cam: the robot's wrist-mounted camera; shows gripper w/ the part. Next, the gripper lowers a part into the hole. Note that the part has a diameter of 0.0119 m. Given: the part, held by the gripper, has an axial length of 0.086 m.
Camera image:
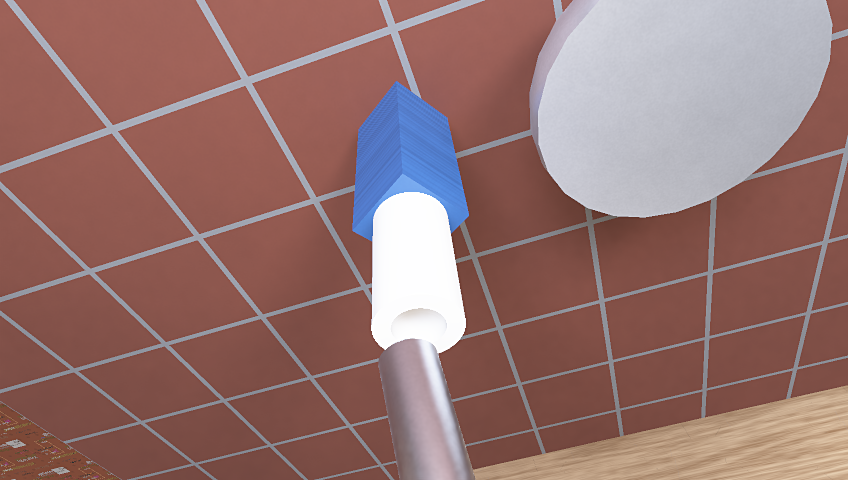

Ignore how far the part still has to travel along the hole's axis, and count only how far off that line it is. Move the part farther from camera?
Yes
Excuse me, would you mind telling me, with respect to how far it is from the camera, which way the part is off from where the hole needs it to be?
Too near the camera
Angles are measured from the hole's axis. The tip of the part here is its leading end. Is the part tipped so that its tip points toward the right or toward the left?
Its tip points toward the left.
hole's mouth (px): [418, 327]
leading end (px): [406, 354]
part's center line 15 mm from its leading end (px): [422, 420]
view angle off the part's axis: 52°
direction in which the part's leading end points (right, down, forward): [-0.22, -0.61, 0.76]
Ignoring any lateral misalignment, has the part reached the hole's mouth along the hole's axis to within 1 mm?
no
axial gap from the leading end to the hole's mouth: 11 mm
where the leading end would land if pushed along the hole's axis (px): [404, 312]
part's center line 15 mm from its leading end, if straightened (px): [410, 422]
